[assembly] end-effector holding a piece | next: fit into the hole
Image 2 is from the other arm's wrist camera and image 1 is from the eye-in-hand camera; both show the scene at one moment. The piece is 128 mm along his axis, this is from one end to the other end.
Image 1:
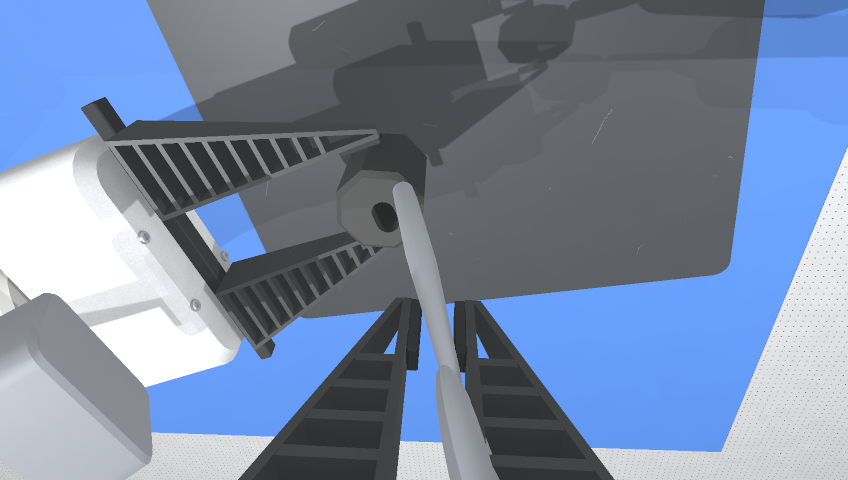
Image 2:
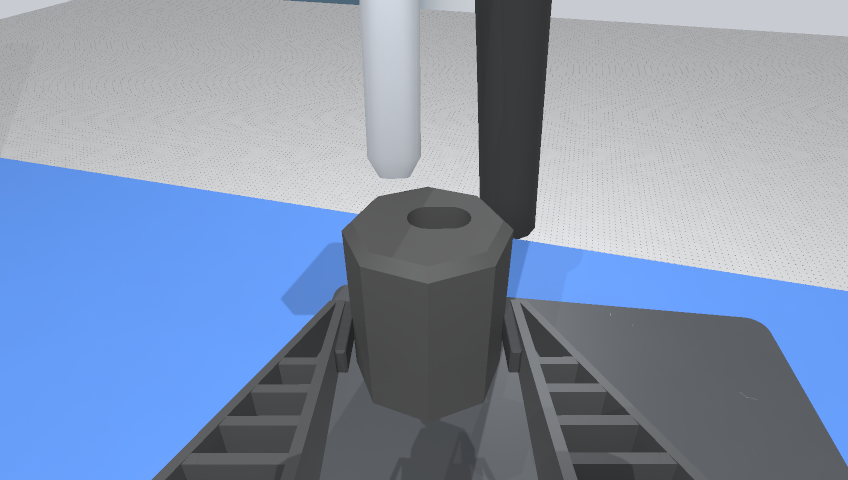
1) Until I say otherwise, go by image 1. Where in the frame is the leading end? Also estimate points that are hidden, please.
(404, 191)
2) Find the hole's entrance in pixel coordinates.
(385, 217)
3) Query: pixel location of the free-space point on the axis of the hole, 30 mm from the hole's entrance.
(375, 267)
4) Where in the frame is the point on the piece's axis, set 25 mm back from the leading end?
(412, 226)
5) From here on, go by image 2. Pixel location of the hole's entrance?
(439, 217)
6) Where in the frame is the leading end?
(394, 176)
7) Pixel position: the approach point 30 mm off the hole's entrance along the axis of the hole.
(440, 53)
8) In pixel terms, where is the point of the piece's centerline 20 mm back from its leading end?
(391, 73)
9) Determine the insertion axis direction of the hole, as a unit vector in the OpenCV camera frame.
[0.01, 0.84, 0.55]
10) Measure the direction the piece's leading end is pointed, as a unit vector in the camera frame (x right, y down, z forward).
[0.01, 0.92, 0.39]
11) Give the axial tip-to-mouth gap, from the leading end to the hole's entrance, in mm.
4 mm
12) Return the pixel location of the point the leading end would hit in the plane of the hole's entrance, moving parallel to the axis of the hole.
(395, 191)
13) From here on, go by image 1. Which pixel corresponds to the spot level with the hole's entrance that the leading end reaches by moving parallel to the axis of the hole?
(404, 187)
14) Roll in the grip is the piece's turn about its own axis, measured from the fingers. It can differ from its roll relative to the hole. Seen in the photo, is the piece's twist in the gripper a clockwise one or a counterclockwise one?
It's a counterclockwise twist.
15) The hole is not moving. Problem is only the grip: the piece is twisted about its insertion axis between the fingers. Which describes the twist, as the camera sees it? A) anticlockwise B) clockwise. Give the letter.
A
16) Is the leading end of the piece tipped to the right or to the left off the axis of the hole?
Left
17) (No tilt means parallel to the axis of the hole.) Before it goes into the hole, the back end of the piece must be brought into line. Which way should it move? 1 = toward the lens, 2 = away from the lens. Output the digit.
2
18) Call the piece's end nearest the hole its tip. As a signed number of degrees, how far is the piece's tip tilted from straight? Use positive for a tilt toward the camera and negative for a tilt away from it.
-5°
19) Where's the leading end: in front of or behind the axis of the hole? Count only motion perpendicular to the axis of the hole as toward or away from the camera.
In front
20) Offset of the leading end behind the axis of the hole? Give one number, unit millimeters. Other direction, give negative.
-13
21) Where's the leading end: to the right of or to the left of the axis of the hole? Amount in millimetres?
Right, 5 mm
